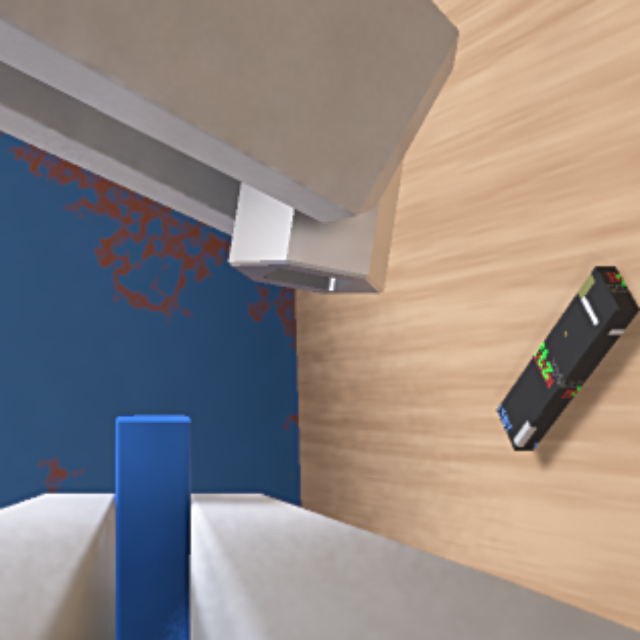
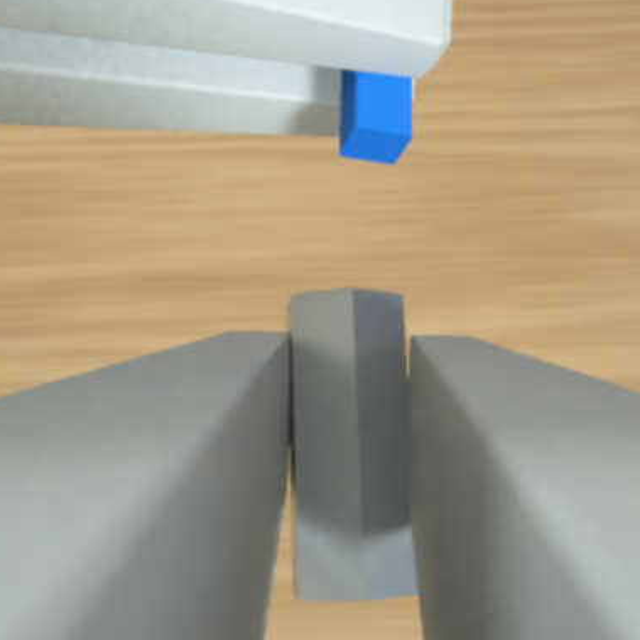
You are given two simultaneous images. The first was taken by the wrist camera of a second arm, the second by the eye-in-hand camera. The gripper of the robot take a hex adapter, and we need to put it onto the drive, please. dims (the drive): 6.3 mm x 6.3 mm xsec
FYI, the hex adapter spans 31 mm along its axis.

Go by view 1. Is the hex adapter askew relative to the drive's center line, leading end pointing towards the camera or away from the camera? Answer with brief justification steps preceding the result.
If it were straight, the hex adapter would be seen about 92° from end-on
It's seen about 99° from end-on
Its tail end leans 99 - 92 = 7° away from the camera, so its leading end points towards the camera
=> towards
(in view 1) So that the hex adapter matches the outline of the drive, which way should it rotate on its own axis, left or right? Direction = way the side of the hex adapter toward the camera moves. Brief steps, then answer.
Across its leading end, its midline runs from (233, 266) to (378, 293)
Matched to the drive, that would run from (231, 267) to (381, 292)
So it's rolled about 8° right
=> left
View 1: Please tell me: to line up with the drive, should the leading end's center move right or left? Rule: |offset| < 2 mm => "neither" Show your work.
Leading end at (306, 279), drive at (153, 418)
Gap along the axis ≈ 12.1 mm
Pushed straight on, it lands at (306, 418)
Its miss has a component of 152.9 px right
Scale that way ≈ 11.48 px/mm
Offset = 152.9 / 11.48 = 13.3 mm
=> left
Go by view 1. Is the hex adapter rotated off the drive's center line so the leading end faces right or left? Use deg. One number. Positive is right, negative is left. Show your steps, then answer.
Leading end at (306, 279)
10 mm back along its center line: (323, 168)
If it were straight, that would be at (306, 164)
The difference has a component of 17.9 px right
At about 11.53 px/mm, that's 17.9 / 11.53 = 1.6 mm
Its tail end leans asin(1.6 / 10) = 9° that way, so its leading end points left
=> -9
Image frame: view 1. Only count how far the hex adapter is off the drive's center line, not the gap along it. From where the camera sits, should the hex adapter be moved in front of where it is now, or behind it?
in front
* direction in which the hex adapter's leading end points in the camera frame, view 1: [-0.16, 0.98, -0.07]
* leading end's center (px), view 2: (343, 299)
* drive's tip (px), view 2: (375, 146)
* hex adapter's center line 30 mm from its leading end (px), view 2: (354, 584)
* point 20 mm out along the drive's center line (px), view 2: (373, 326)
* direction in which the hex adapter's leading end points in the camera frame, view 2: [-0.03, -0.96, 0.27]
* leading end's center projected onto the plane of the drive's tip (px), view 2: (345, 202)
